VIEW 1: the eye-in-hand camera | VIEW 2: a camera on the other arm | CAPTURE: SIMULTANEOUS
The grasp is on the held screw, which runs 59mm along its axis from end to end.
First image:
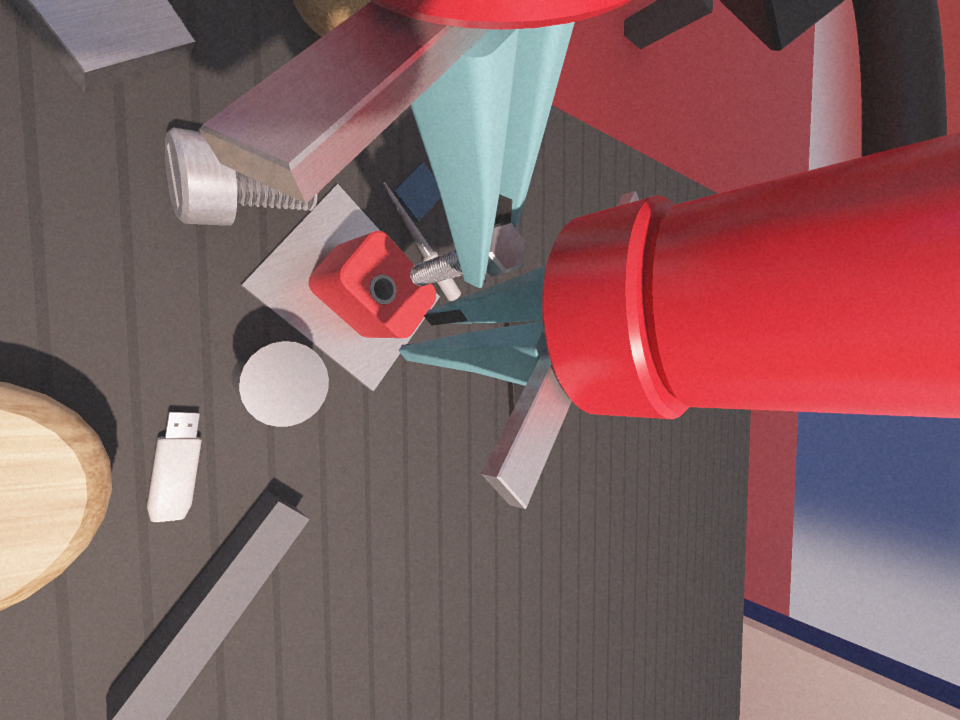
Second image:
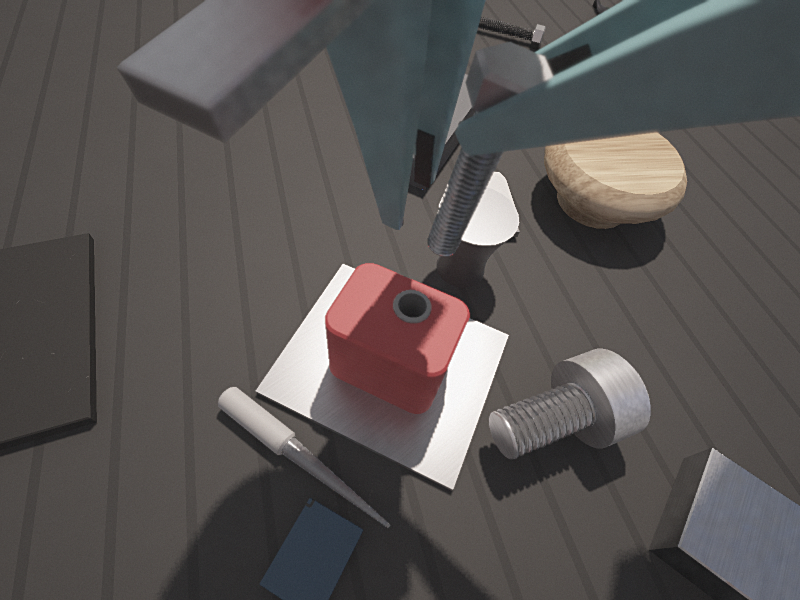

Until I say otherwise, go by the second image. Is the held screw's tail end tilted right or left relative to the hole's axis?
right
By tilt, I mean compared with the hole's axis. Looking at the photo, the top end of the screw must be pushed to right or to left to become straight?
left
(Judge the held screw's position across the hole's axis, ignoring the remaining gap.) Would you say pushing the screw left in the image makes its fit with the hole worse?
No
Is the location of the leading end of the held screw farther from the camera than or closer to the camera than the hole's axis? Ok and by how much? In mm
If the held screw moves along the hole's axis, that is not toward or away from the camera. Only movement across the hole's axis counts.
closer, 1 mm
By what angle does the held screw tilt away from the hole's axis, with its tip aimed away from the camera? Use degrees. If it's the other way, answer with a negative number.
+1
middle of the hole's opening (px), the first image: (383, 289)
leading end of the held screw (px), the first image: (419, 275)
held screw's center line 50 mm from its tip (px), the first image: (491, 251)
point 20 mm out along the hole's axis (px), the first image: (404, 286)
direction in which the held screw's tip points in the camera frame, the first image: [-0.60, 0.01, 0.80]
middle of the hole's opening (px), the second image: (412, 305)
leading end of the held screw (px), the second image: (442, 244)
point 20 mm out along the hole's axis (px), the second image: (419, 274)
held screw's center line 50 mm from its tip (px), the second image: (501, 103)
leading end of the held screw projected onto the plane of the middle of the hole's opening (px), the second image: (424, 309)
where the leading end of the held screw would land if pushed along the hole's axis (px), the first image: (376, 283)
